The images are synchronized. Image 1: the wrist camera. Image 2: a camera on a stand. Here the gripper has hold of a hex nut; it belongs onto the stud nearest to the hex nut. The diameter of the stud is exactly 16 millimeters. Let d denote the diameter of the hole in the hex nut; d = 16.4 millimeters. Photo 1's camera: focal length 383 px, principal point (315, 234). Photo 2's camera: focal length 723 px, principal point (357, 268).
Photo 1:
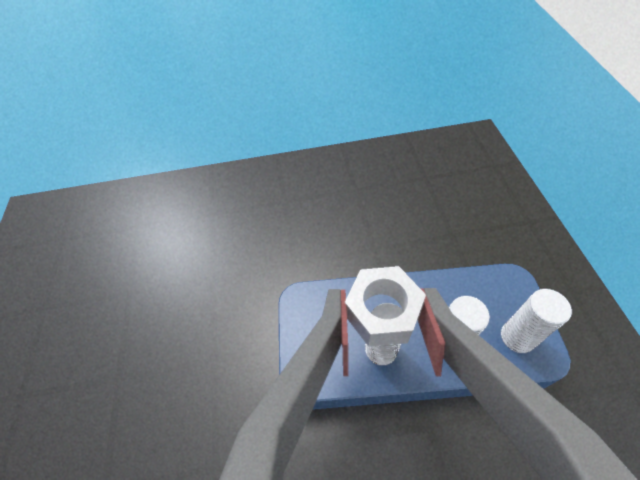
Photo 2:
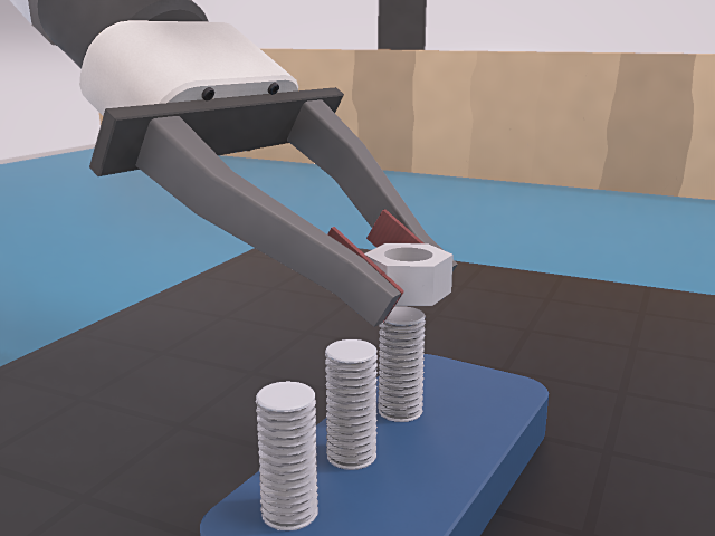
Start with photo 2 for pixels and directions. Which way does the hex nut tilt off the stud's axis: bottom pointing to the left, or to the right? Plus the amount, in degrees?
0°
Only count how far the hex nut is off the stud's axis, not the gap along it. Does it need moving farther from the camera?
No.
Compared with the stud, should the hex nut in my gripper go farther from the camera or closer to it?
It should go closer to the camera.
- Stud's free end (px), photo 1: (388, 319)
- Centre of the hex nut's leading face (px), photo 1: (382, 313)
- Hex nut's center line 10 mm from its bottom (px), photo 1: (384, 302)
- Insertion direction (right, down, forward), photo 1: [0.06, 0.57, 0.82]
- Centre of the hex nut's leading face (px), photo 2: (407, 292)
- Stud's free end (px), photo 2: (402, 314)
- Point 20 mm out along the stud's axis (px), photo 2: (403, 257)
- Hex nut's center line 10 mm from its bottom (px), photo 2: (408, 264)
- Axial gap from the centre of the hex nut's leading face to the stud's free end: 7 mm
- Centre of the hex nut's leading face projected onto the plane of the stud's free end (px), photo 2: (407, 311)
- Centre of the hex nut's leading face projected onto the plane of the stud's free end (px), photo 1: (380, 320)
